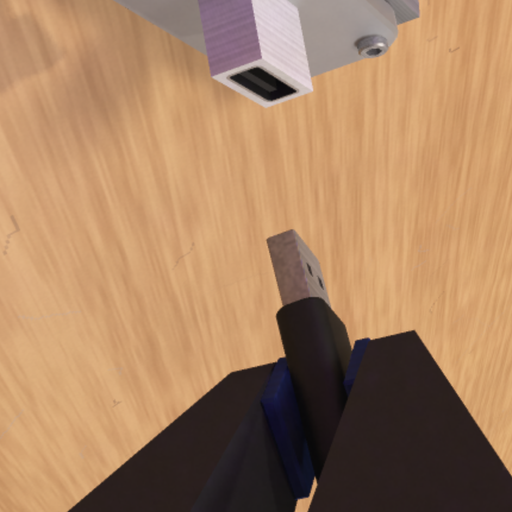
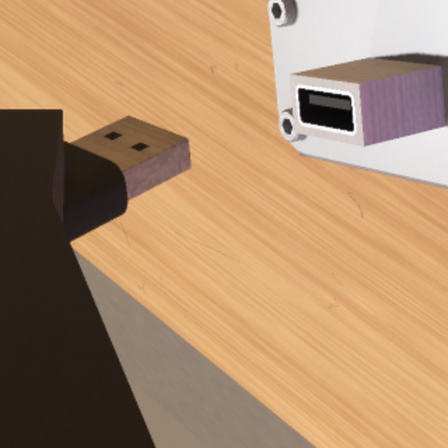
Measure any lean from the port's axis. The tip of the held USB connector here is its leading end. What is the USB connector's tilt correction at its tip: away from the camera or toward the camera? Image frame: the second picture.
The tip needs 8° toward the camera.
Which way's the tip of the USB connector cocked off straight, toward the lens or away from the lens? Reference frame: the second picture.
Away
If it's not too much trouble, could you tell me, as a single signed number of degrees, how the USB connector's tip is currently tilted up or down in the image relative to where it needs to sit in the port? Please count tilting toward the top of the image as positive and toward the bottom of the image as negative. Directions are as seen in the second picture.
+11°
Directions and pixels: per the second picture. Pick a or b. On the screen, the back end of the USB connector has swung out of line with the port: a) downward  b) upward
a
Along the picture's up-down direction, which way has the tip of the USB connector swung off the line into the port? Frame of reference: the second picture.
Upward
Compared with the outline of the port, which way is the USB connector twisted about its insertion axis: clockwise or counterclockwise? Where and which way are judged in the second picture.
It's twisted clockwise.
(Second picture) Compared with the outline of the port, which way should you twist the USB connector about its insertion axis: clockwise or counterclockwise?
Twist it counterclockwise.
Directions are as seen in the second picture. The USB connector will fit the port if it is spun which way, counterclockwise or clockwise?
counterclockwise
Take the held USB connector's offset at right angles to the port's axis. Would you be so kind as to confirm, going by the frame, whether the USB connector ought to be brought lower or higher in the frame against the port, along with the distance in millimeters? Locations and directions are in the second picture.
Lower, 0.8 mm
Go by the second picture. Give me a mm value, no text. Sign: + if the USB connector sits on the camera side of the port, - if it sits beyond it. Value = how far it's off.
-0.7
